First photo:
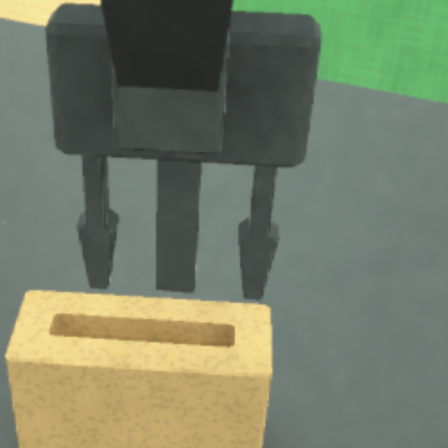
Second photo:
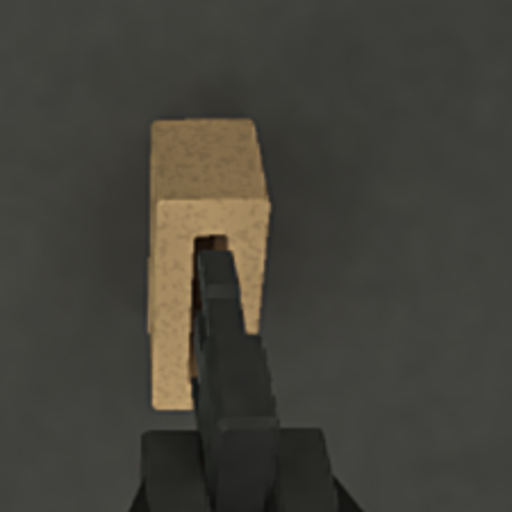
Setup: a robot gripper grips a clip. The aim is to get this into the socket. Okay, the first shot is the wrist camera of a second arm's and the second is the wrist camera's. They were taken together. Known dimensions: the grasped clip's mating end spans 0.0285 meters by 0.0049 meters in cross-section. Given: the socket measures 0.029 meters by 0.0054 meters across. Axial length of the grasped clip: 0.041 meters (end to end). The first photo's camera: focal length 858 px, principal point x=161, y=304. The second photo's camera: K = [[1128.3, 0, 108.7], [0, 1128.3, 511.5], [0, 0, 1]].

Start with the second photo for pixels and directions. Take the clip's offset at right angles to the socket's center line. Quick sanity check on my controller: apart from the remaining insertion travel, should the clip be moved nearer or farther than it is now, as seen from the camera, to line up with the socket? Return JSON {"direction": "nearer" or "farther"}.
{"direction": "farther"}

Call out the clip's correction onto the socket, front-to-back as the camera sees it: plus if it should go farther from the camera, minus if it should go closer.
+5.1 mm

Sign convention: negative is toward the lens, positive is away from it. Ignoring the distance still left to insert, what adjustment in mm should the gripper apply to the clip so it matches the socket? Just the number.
5.1
